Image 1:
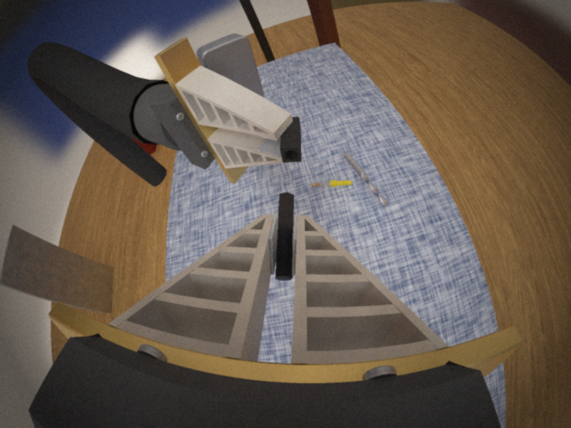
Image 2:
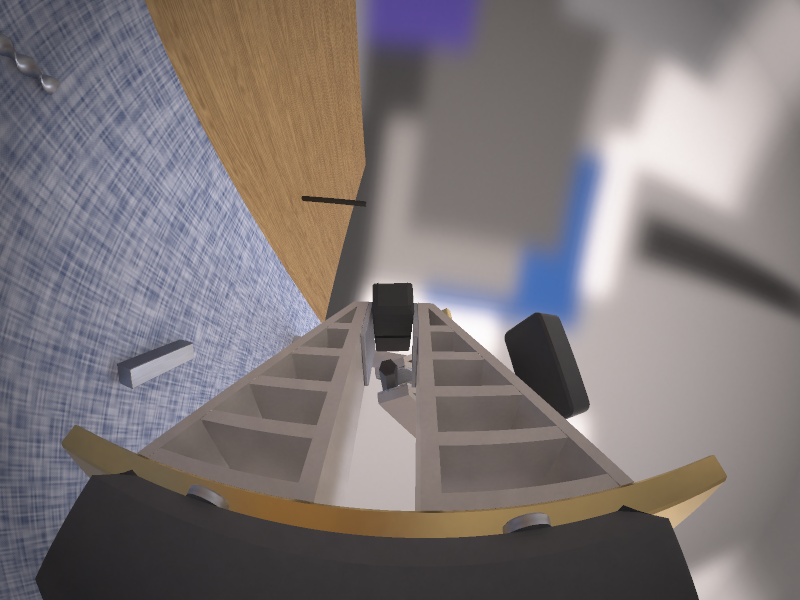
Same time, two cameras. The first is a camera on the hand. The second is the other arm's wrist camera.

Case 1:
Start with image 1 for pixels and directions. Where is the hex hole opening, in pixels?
(291, 155)
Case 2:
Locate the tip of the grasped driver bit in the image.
(286, 195)
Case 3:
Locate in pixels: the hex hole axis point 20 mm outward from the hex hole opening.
(290, 190)
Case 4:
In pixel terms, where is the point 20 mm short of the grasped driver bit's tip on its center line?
(285, 239)
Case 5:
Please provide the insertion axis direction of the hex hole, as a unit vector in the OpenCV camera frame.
[0.03, -0.89, 0.45]
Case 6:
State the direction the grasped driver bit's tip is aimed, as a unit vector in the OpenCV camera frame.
[0.03, -0.88, 0.47]
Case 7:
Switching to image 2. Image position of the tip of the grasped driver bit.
(388, 367)
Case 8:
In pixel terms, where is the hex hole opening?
(392, 337)
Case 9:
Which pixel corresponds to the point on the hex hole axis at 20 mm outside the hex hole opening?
(392, 361)
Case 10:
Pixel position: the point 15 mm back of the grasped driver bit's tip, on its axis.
(389, 379)
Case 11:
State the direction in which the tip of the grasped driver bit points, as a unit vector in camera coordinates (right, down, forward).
[0.00, -0.53, -0.85]
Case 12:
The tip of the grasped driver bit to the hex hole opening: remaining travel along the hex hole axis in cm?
2.14 cm
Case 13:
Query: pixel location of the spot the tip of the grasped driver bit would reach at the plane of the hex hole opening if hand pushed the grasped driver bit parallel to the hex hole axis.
(387, 343)
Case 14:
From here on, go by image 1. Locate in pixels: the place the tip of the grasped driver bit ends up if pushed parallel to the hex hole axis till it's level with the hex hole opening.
(287, 157)
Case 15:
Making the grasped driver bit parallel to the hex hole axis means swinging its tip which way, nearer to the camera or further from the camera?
nearer
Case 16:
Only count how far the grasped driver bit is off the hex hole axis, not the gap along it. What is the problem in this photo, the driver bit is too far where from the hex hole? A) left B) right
A
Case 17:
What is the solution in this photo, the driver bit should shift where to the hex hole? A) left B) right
B
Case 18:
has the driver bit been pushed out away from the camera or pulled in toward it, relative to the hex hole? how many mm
pushed out away from the camera, 1.8 mm
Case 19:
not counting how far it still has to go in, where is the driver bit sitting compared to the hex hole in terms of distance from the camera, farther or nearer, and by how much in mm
farther, 1.8 mm
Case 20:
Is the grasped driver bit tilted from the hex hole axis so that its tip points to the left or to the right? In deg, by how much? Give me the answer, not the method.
0 deg
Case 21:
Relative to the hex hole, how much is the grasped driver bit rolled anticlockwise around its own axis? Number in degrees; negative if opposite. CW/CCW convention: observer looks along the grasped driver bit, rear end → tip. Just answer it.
-13
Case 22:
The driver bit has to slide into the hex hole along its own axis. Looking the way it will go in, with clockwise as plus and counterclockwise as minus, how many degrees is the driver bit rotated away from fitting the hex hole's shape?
+13°
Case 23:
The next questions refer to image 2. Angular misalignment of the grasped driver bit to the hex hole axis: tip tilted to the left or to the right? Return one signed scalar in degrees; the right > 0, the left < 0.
-2
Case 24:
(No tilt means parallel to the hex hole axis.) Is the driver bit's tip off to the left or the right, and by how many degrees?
The left, 2°
